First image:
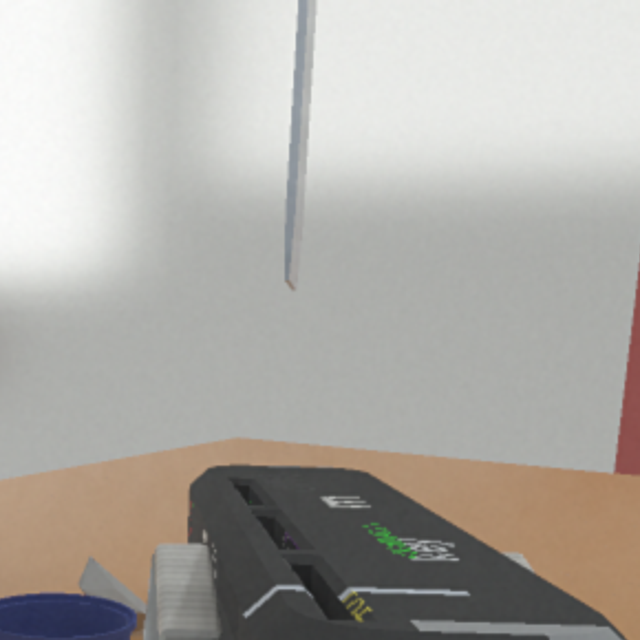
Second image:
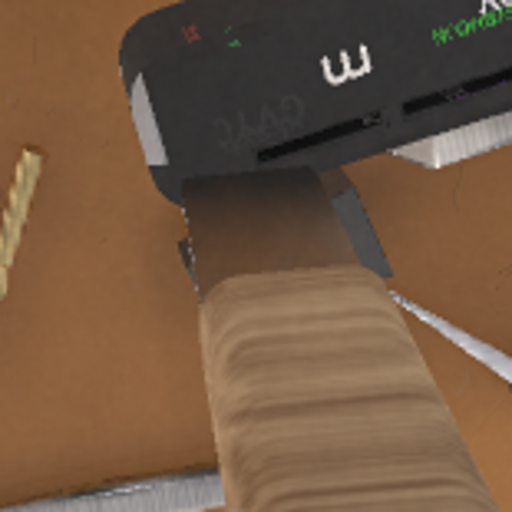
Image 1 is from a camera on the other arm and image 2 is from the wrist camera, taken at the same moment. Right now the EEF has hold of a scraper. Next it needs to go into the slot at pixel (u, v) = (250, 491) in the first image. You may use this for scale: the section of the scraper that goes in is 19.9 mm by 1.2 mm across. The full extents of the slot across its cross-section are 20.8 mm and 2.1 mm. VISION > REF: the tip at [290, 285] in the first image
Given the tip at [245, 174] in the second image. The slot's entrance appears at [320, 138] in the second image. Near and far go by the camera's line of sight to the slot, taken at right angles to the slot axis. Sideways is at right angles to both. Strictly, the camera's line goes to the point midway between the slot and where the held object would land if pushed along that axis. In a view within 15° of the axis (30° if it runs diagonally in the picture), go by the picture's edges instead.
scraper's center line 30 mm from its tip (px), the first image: [305, 49]
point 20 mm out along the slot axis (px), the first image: [259, 329]
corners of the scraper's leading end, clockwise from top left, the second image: [184, 178], [306, 165], [306, 169], [184, 182]
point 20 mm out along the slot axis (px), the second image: [341, 169]
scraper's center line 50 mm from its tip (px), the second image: [278, 278]
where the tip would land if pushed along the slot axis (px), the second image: [226, 134]
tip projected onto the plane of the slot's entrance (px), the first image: [280, 476]
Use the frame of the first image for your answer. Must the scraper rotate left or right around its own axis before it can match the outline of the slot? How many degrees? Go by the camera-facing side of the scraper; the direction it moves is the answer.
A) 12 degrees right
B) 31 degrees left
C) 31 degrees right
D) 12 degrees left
A
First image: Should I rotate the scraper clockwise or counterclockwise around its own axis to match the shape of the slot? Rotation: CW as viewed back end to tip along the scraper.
counterclockwise
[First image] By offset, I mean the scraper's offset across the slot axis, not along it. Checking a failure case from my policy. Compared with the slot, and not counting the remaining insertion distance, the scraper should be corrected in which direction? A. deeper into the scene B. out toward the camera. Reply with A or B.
B
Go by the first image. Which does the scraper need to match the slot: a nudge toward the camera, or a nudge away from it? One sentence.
It needs a nudge toward the camera.
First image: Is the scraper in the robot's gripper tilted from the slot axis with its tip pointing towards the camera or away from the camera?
towards
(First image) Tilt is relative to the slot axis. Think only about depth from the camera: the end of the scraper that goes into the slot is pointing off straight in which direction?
Toward the camera
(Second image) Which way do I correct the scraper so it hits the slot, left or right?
right
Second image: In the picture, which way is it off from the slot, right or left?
left
